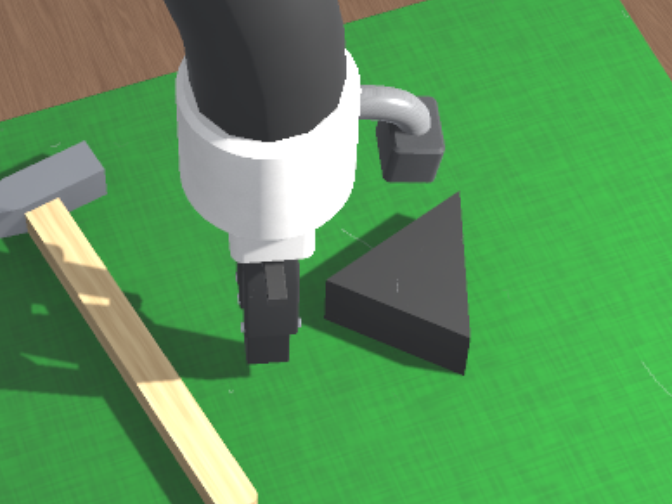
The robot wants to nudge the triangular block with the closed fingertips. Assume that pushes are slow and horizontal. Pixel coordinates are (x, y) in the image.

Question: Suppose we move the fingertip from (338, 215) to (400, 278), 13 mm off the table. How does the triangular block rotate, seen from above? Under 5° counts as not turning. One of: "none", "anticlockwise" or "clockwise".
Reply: none
